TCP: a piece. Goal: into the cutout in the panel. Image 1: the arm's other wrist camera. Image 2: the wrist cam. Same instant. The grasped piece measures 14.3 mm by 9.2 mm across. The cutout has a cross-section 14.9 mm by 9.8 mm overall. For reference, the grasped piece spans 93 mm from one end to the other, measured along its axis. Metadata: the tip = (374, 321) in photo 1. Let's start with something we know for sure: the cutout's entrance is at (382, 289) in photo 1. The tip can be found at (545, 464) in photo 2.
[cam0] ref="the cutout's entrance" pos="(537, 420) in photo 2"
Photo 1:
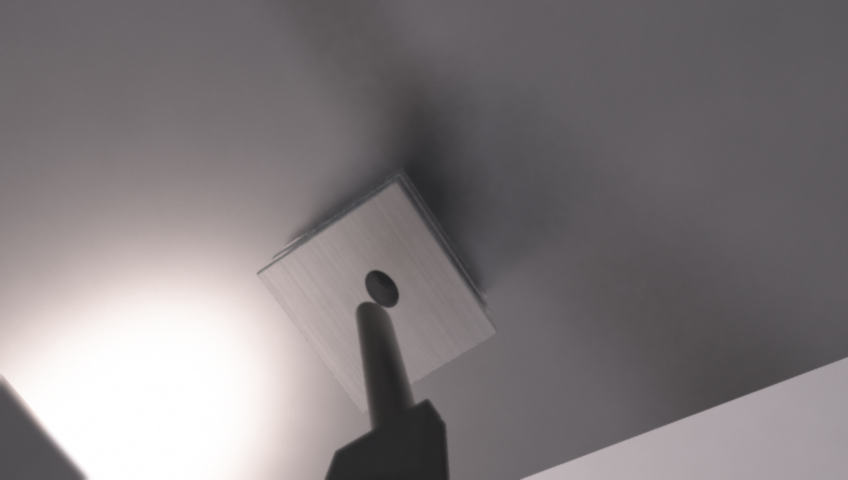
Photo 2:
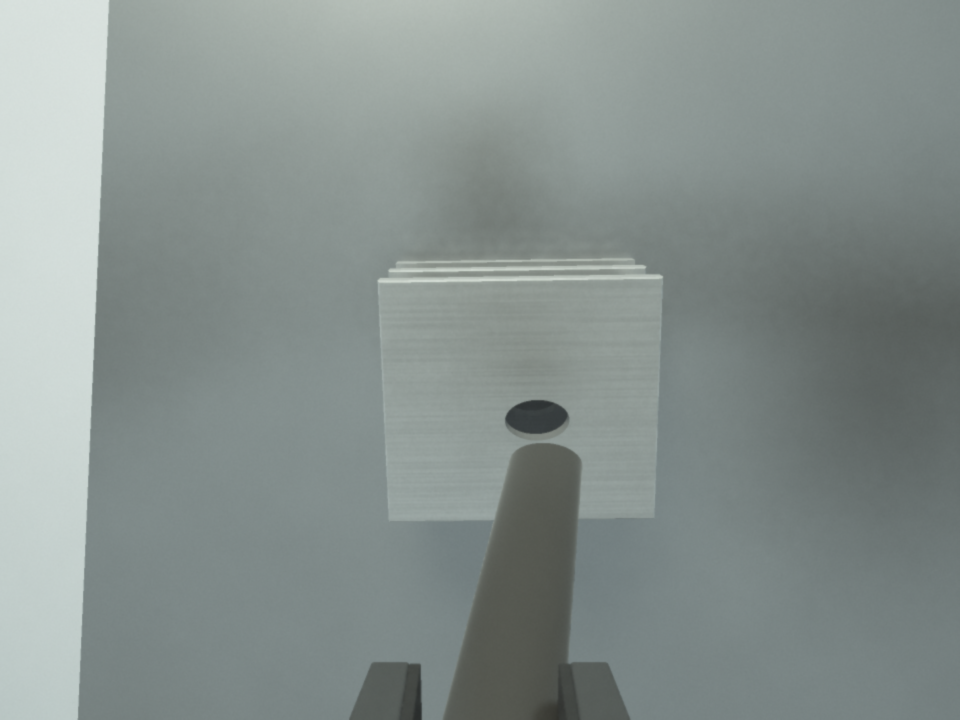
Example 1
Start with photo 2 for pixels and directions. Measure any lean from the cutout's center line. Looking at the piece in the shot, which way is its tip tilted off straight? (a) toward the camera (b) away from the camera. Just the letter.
a
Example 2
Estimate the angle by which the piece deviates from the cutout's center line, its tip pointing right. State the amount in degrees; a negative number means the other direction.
9
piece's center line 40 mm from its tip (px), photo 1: (390, 398)
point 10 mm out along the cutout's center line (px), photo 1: (379, 299)
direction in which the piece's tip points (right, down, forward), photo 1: [-0.17, -0.28, 0.94]
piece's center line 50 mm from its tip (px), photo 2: (518, 626)
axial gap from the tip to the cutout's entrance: 29.4 mm
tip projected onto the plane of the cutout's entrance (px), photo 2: (537, 420)
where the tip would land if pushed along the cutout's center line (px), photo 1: (382, 289)
